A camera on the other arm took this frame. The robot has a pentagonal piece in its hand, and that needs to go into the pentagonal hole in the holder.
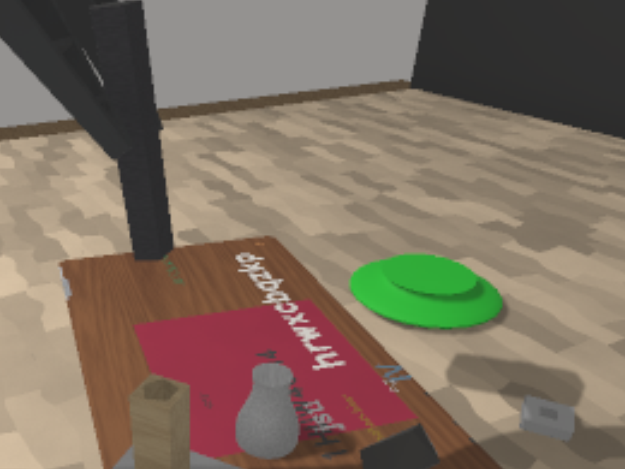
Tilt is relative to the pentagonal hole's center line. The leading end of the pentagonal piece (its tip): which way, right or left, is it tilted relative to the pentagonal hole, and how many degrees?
Right, 6°
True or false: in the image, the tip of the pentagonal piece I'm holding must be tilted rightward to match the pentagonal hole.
False
